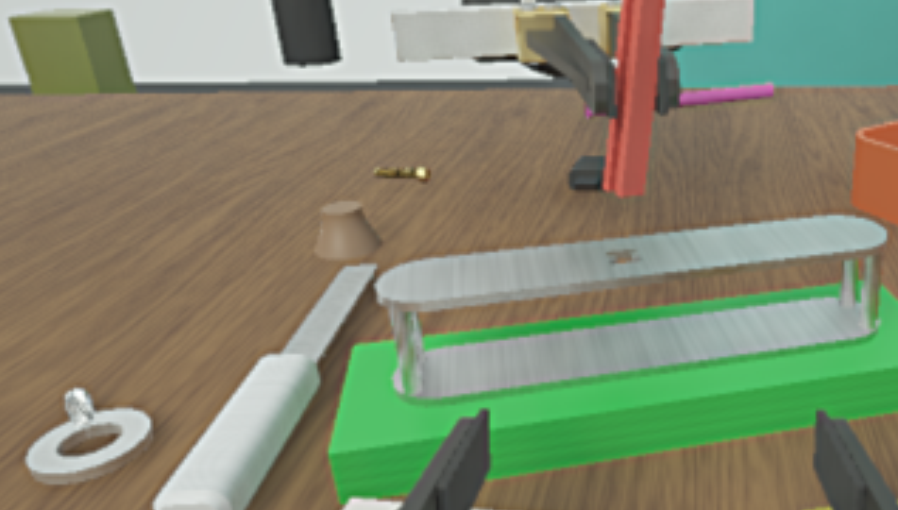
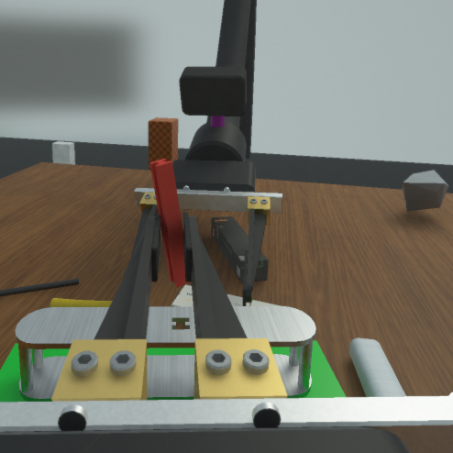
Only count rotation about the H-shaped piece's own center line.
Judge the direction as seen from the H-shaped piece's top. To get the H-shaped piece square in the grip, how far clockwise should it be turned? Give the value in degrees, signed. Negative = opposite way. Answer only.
+28
